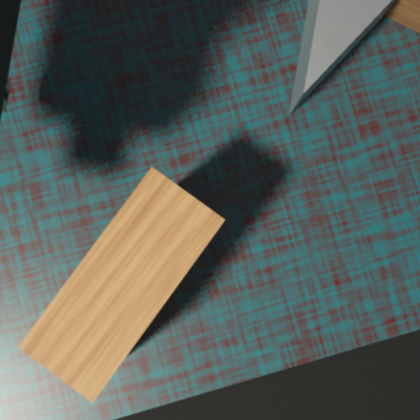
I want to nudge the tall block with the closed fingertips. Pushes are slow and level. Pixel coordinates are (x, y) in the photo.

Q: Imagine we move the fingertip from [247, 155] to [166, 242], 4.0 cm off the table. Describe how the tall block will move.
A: It slides along with almost no turn.
